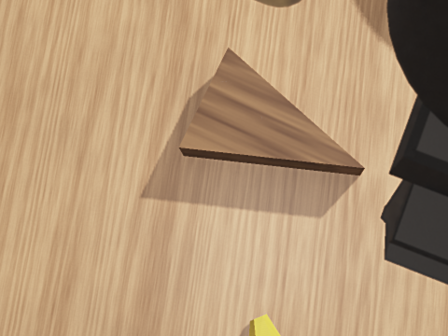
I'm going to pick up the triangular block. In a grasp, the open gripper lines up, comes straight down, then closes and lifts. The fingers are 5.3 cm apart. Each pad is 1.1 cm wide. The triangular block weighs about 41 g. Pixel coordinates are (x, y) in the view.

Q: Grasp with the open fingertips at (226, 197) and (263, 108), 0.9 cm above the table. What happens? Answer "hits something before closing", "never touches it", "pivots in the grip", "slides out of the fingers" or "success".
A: hits something before closing
